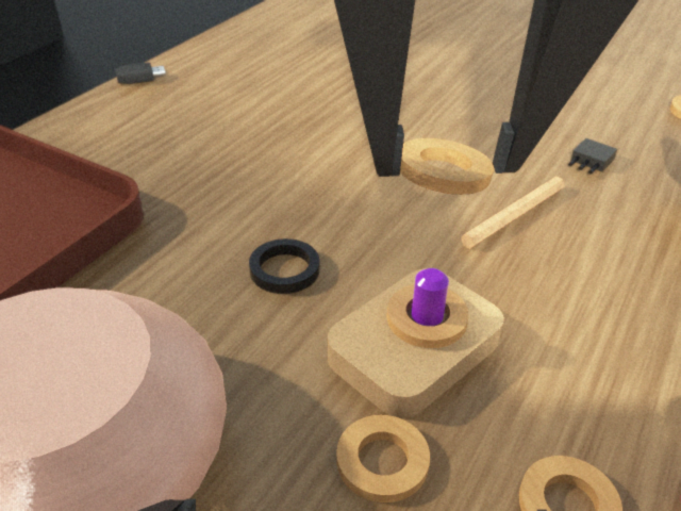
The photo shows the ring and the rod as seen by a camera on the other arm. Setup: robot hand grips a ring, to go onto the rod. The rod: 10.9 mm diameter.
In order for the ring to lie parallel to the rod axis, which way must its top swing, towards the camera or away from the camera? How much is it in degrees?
8° towards
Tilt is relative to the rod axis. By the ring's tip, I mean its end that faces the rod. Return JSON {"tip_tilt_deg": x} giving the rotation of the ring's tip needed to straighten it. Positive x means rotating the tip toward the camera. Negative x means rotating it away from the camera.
{"tip_tilt_deg": -8}
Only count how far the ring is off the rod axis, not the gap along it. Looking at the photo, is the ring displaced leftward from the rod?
Yes
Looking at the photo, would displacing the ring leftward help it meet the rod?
No
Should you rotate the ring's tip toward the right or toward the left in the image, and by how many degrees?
Toward the right, 6°
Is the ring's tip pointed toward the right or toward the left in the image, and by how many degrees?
Toward the left, 6°
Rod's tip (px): [432, 275]
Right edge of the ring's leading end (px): [490, 181]
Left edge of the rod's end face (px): [422, 273]
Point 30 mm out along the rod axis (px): [442, 199]
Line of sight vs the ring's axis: 66°
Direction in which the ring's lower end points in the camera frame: [-0.14, 0.83, 0.54]
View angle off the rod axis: 49°
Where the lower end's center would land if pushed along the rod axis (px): [429, 275]
